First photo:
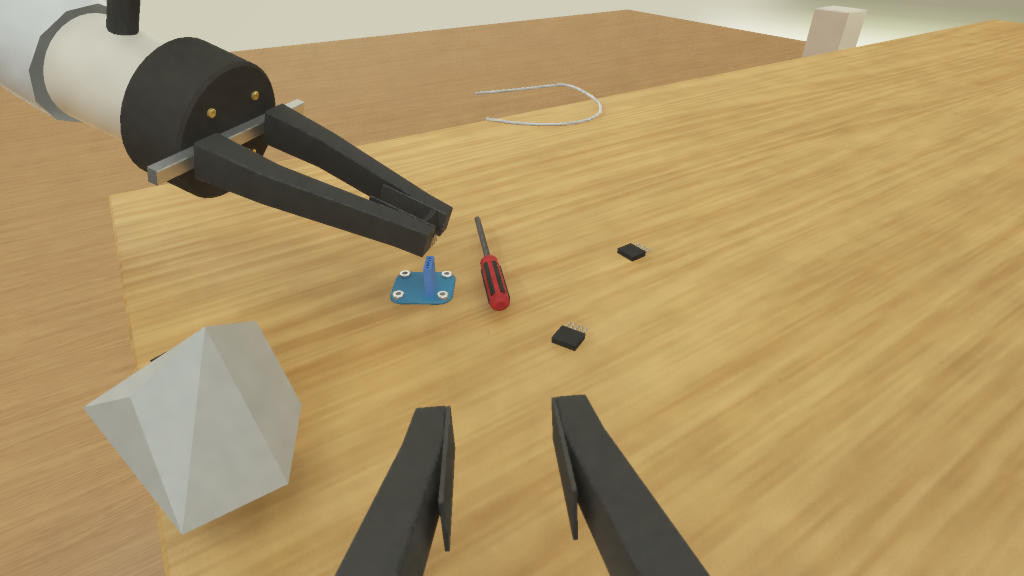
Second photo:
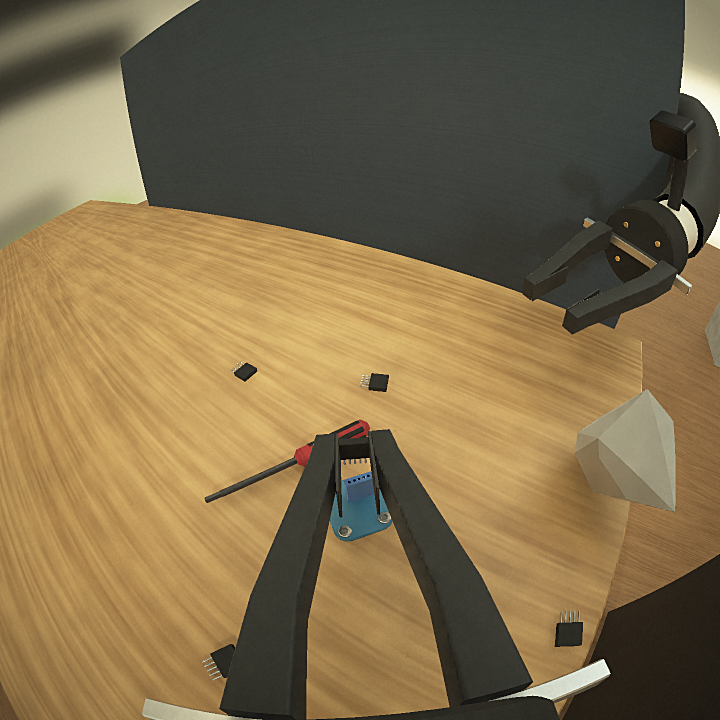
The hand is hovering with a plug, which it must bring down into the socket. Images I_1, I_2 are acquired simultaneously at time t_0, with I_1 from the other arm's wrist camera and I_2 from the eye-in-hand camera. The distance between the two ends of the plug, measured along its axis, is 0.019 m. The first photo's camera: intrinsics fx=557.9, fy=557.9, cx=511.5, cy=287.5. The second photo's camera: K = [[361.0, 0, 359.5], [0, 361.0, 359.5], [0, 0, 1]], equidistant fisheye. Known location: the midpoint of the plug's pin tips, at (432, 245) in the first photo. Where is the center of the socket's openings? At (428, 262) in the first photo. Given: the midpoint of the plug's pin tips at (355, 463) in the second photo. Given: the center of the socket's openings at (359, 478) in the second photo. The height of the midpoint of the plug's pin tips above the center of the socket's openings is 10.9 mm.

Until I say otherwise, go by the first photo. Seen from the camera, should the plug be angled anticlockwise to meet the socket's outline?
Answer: Yes

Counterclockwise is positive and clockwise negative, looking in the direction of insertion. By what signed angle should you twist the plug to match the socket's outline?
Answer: +16°

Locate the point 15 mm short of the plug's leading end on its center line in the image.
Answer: (430, 221)

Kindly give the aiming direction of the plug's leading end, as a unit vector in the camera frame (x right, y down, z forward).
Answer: [0.00, 0.82, 0.57]

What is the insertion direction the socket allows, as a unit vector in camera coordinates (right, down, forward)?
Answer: [0.00, 0.83, 0.56]

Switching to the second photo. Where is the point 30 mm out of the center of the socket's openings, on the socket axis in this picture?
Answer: (356, 445)

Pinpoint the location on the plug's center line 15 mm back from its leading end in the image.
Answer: (354, 445)

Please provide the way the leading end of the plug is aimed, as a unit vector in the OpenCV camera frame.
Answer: [0.02, 0.75, 0.66]

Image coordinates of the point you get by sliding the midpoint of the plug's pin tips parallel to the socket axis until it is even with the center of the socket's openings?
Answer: (356, 474)

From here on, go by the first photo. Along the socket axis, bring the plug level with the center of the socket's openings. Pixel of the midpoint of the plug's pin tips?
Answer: (434, 262)

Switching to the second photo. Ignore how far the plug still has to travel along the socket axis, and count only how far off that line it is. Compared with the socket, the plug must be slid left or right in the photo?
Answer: Right

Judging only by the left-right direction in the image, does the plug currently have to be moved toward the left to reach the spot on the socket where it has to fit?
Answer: No

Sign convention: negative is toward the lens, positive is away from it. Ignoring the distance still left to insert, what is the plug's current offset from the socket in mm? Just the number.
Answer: 3
